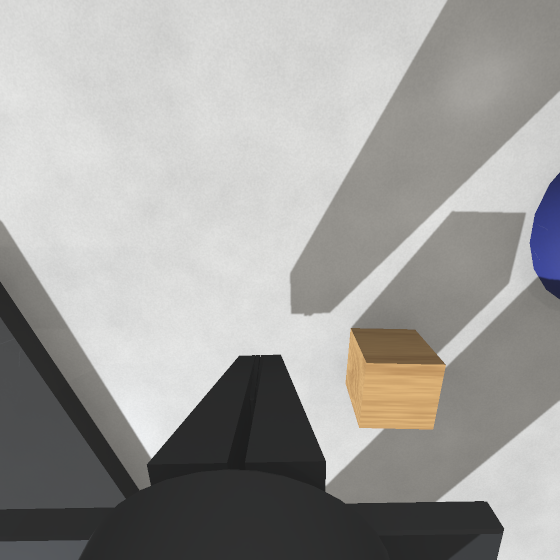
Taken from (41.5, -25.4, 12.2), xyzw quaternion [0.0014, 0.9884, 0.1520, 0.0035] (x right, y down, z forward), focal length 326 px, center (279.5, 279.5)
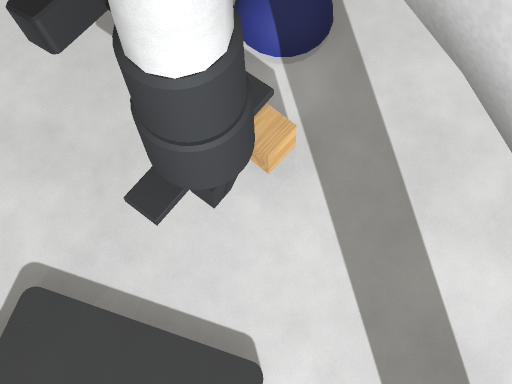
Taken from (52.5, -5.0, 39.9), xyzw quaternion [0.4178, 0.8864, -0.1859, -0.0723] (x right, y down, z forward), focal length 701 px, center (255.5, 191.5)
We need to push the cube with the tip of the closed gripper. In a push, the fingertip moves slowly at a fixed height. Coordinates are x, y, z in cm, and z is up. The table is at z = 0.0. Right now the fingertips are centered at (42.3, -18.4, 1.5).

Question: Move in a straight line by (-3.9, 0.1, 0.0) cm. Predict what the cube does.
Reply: It slides along with almost no turn.

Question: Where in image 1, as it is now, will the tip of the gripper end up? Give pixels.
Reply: (363, 376)

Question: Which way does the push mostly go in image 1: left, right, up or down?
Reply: right

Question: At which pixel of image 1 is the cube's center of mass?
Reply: (389, 375)

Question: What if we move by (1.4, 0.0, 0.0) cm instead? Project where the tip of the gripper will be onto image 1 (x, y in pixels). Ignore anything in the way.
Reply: (224, 373)

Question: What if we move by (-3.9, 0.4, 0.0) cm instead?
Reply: (362, 382)
